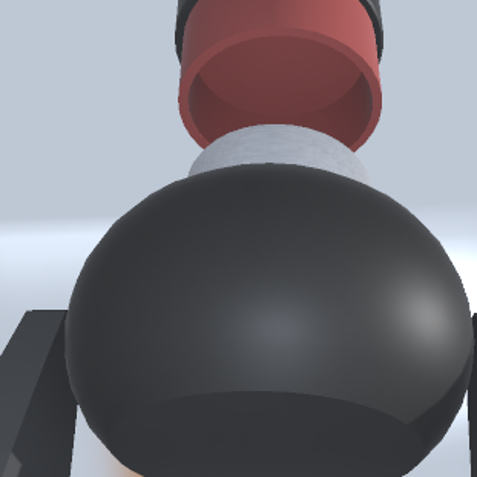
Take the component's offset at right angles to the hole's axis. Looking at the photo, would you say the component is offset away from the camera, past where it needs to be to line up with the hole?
Yes

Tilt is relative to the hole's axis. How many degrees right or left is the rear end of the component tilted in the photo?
3° left.
